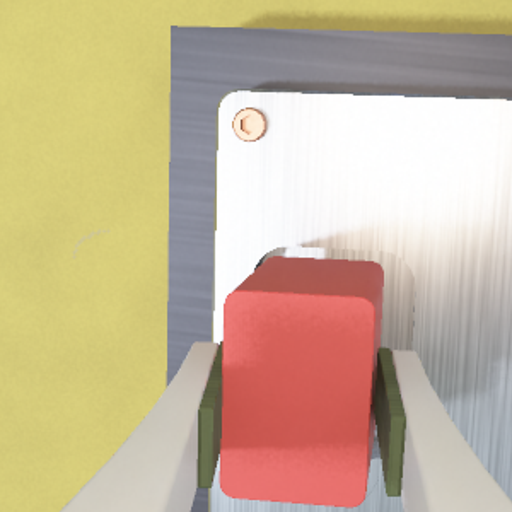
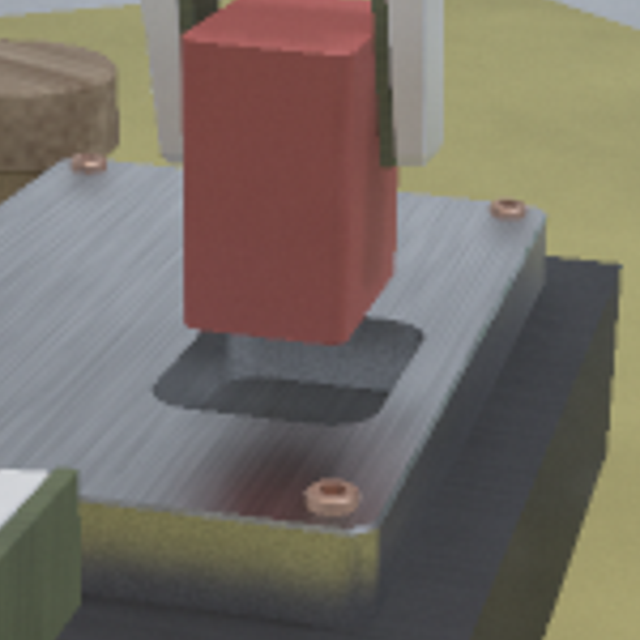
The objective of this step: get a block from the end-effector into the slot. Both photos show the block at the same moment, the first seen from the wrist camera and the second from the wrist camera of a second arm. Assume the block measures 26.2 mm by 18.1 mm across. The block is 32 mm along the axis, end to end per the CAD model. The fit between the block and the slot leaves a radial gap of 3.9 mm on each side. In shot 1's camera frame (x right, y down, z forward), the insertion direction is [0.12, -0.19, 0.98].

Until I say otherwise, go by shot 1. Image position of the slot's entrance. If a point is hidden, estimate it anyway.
(330, 354)

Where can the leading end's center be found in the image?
(319, 344)

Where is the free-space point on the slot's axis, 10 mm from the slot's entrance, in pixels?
(324, 369)

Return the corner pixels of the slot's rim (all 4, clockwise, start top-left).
(252, 244), (417, 252), (405, 461), (247, 449)

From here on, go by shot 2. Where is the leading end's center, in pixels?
(293, 297)

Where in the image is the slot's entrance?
(293, 361)

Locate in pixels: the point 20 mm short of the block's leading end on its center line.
(296, 125)

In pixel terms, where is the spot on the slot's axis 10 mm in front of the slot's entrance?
(294, 280)

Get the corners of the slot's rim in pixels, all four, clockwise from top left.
(229, 300), (433, 324), (367, 431), (136, 403)

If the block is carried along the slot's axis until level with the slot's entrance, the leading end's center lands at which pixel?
(292, 373)

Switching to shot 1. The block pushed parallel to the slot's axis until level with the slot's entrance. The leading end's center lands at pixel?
(325, 332)

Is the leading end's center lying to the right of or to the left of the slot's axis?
Left

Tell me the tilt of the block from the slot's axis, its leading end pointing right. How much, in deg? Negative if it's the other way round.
0

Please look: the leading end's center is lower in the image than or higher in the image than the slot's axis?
Higher

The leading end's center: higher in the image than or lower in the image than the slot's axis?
Higher
